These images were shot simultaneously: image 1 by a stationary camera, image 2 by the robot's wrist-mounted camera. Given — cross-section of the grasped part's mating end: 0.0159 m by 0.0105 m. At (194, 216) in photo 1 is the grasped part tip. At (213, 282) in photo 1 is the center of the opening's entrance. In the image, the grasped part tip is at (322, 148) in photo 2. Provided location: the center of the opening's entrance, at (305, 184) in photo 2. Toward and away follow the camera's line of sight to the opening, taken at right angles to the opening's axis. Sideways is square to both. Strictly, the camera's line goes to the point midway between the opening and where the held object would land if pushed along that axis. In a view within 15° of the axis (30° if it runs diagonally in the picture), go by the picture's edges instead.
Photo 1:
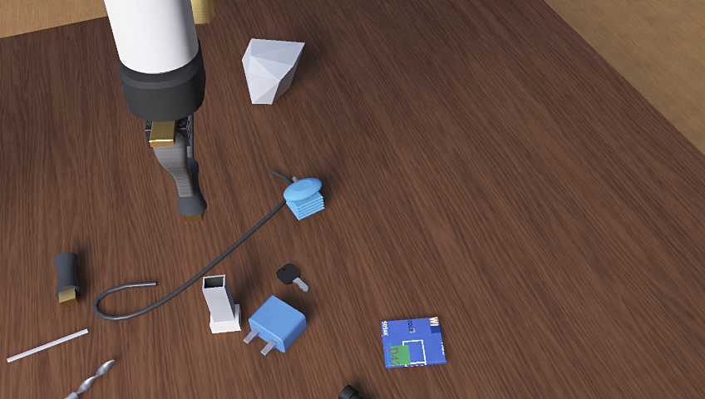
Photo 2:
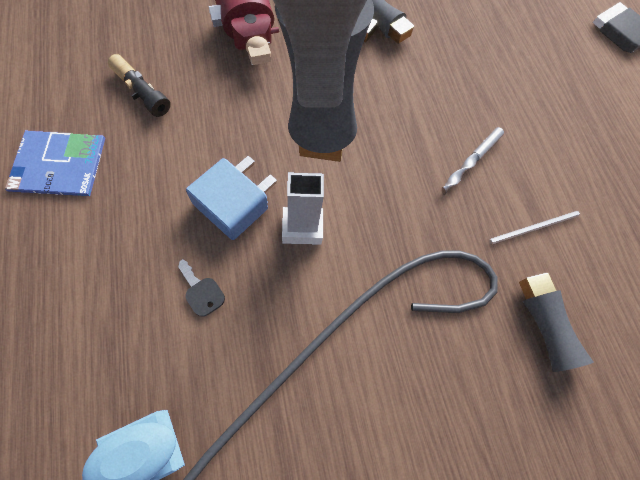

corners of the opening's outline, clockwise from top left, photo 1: (204, 278), (223, 276), (222, 286), (204, 288)
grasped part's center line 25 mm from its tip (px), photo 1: (190, 196)
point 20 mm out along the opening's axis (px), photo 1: (209, 268)
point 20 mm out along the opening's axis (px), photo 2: (307, 165)
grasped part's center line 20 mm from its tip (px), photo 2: (322, 113)
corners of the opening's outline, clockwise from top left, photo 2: (290, 175), (320, 176), (320, 194), (290, 193)
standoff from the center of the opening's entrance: 67 mm
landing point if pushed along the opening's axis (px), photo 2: (312, 218)
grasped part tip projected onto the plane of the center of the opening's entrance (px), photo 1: (210, 264)
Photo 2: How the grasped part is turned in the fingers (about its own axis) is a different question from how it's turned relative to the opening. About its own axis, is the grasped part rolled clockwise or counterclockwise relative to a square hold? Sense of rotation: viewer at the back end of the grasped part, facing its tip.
clockwise
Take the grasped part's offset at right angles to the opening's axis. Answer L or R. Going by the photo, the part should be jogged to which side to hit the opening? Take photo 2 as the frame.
L
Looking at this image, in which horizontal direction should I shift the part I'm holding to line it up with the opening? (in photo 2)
To the left.
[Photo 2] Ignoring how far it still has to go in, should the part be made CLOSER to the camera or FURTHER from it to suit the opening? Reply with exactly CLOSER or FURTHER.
FURTHER
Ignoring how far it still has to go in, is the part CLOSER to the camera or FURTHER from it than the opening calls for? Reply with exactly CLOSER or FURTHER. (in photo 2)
CLOSER
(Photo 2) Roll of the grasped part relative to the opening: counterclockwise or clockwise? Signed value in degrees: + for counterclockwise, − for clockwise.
-9
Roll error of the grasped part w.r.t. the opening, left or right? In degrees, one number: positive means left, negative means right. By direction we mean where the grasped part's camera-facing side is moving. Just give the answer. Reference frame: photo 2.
9
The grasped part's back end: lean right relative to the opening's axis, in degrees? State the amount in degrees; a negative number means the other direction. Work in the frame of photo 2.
-4
